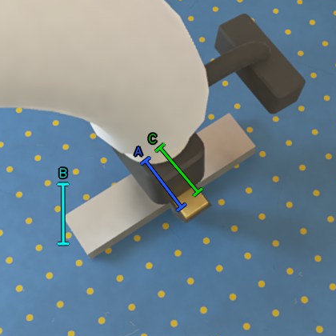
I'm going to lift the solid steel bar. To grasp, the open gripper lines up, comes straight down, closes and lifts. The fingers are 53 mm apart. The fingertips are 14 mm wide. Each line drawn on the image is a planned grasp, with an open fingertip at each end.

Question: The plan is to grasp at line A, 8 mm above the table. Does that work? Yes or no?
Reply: Yes
